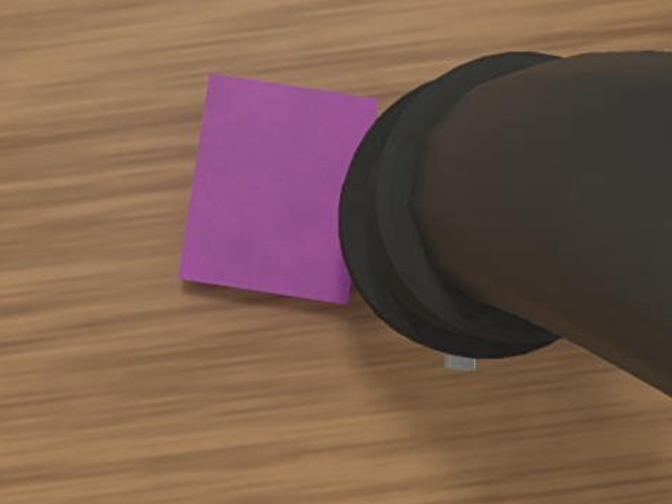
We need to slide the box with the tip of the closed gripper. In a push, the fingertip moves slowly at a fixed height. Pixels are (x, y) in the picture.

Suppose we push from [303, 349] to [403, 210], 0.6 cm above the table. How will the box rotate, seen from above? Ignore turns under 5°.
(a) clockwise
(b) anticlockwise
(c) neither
b
